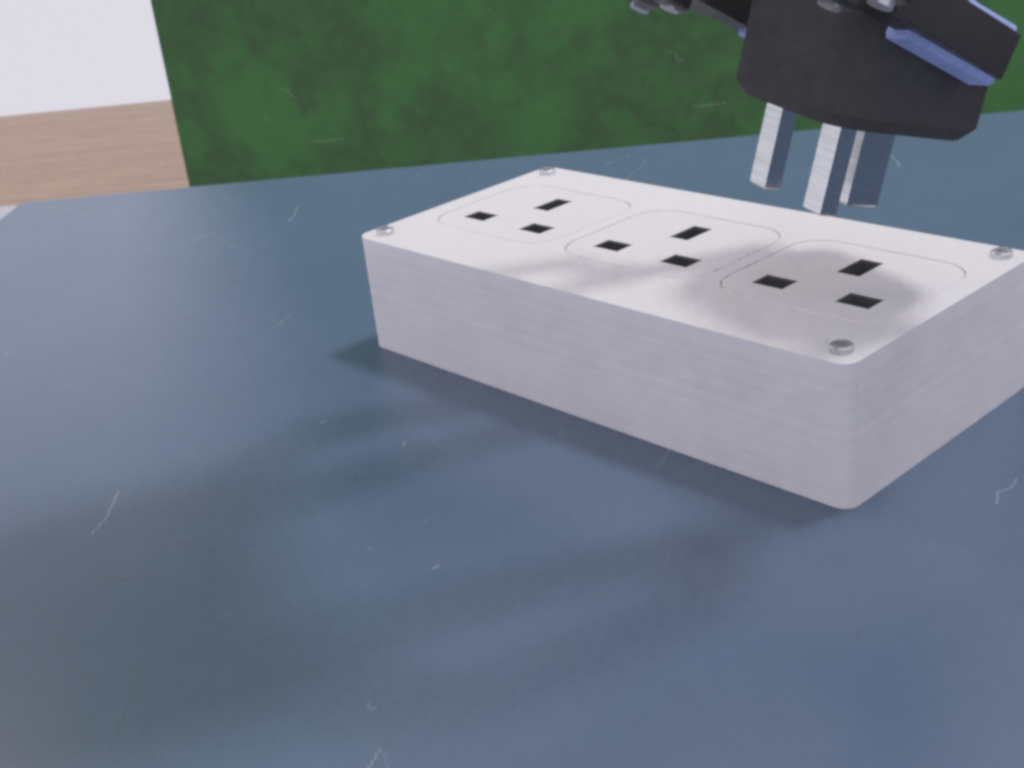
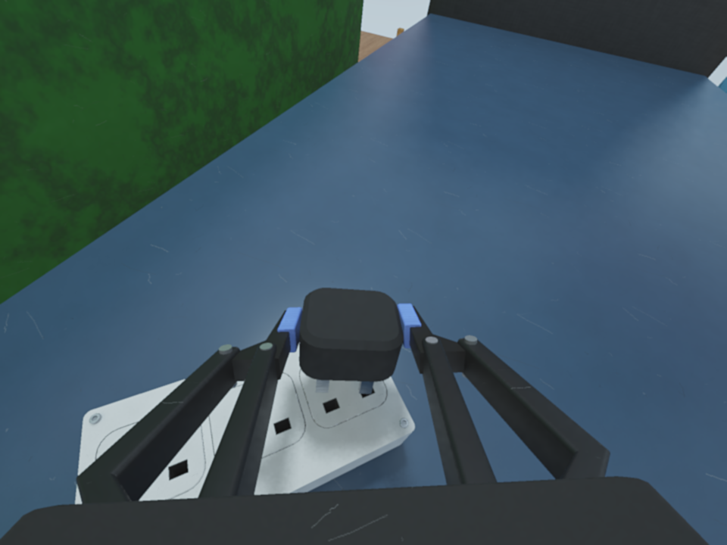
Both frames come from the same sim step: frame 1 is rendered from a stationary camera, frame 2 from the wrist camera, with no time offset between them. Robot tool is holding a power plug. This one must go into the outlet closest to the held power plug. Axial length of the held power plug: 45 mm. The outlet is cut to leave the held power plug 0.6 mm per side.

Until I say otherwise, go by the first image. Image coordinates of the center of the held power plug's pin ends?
(827, 202)

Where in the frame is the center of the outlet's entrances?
(841, 277)

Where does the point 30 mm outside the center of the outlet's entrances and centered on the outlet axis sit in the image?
(840, 145)

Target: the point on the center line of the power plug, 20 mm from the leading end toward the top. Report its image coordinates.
(850, 110)

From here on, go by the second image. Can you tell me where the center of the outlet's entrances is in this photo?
(343, 382)

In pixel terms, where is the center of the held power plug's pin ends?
(343, 374)

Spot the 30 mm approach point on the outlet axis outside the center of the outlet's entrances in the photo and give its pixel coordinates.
(347, 360)

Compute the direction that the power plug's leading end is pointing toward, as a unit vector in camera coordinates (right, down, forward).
[-0.13, 0.83, 0.54]

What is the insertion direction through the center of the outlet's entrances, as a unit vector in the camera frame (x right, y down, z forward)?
[-0.12, 0.65, 0.75]

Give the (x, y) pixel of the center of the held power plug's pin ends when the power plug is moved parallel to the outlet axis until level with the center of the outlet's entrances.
(341, 386)

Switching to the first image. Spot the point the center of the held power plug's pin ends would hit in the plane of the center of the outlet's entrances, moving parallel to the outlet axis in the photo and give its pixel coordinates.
(828, 278)

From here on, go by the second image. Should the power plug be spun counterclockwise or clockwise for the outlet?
Counterclockwise

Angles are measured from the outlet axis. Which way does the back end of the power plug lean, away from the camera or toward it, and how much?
Away from the camera, 15.6 degrees.

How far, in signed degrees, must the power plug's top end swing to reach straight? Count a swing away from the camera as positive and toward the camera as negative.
-15.6°

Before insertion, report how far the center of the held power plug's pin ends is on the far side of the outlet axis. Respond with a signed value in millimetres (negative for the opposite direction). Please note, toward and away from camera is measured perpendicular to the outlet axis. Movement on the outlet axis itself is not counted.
-2.7
